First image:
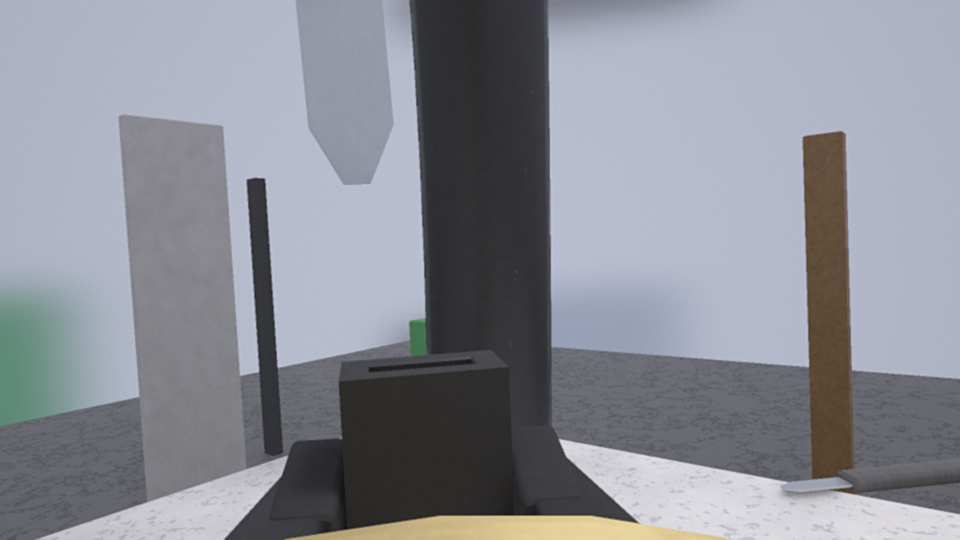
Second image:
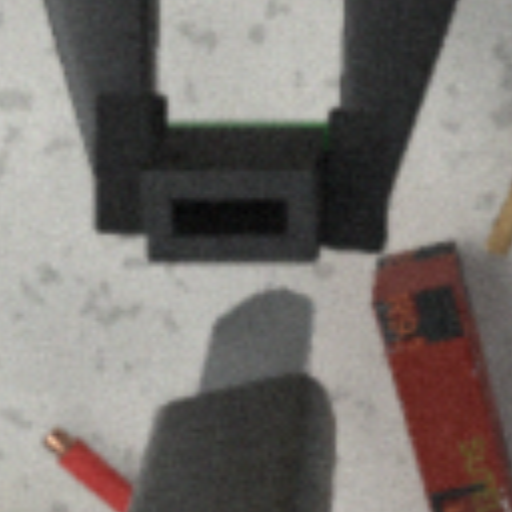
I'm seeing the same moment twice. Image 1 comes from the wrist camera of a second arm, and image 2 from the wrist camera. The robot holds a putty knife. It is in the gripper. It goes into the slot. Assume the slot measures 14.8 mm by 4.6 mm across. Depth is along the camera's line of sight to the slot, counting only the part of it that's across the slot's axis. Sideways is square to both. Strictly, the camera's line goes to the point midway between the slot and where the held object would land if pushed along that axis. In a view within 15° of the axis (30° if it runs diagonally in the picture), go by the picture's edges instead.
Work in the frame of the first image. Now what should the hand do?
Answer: Tilt the putty knife's back end 2 deg right, pivoting on its tip. Turn it 13 deg clockwise, as seen from its back end. Shift the putty knife 7.5 mm right and 1.7 mm toward the camera. Then slide it straight in.
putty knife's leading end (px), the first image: [357, 184]
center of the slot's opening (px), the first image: [421, 364]
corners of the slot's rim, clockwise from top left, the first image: [368, 365], [470, 356], [475, 363], [368, 372]
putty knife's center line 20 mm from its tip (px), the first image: [343, 38]
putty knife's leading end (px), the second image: [268, 293]
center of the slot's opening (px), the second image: [229, 218]
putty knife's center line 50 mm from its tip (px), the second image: [239, 460]
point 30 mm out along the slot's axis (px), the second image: [199, 288]
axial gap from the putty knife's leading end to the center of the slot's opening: 25.7 mm
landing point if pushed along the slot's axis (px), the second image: [287, 233]
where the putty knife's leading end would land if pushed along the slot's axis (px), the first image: [367, 365]
